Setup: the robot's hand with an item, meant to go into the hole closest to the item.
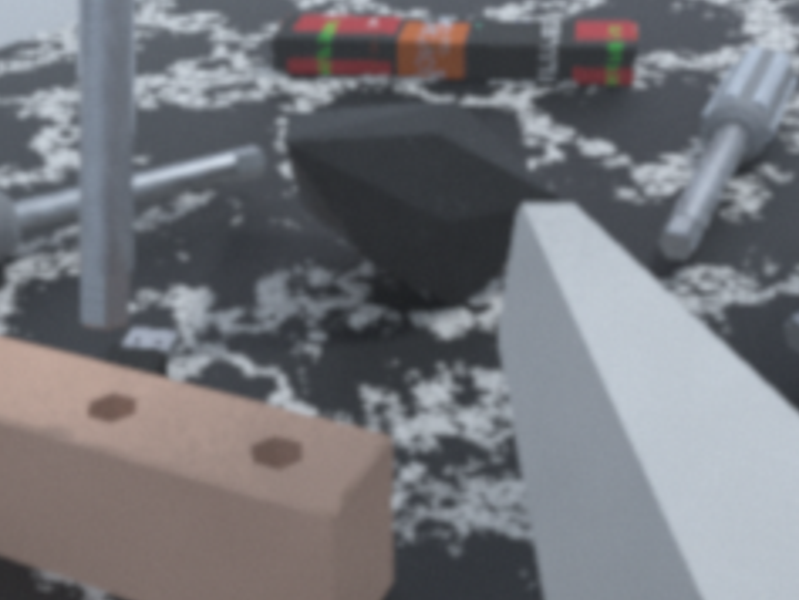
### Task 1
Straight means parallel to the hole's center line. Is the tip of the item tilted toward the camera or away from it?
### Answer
toward

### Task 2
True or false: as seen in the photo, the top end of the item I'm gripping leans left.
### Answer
False

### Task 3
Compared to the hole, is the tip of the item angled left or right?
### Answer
Left.

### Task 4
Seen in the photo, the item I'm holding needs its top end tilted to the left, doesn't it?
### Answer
Yes
